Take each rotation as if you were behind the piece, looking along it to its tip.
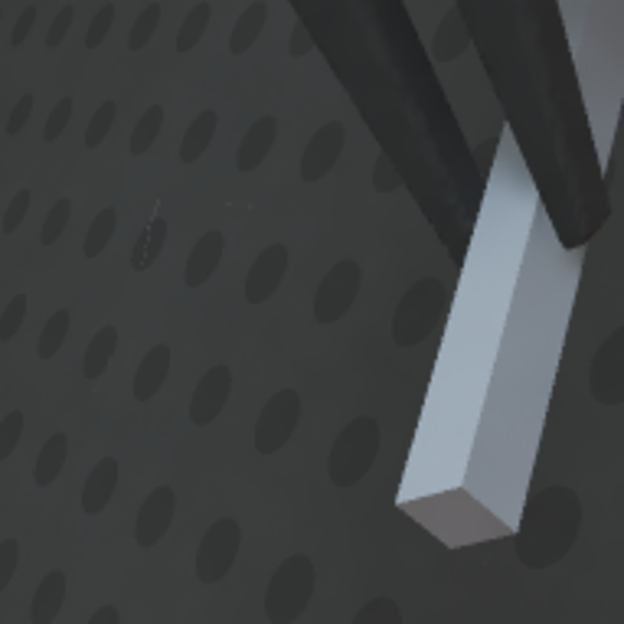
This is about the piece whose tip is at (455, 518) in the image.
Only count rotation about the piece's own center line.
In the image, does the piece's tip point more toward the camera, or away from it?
toward
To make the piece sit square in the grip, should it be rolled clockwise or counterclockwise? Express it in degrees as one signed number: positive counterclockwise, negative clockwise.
4
